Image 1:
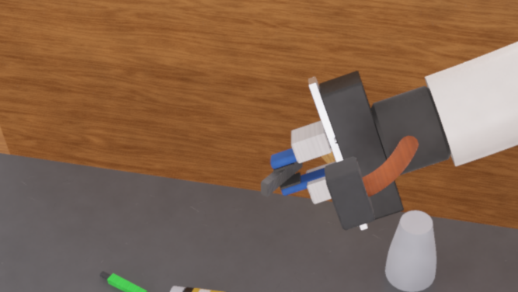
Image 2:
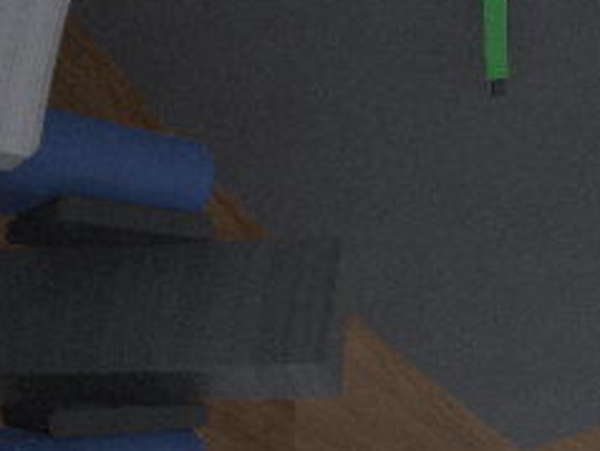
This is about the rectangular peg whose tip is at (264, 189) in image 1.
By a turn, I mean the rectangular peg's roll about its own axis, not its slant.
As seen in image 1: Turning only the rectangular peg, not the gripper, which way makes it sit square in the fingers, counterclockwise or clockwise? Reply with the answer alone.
counterclockwise
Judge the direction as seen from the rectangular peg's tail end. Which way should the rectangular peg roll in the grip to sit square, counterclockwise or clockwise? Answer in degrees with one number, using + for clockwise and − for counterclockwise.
+28.0
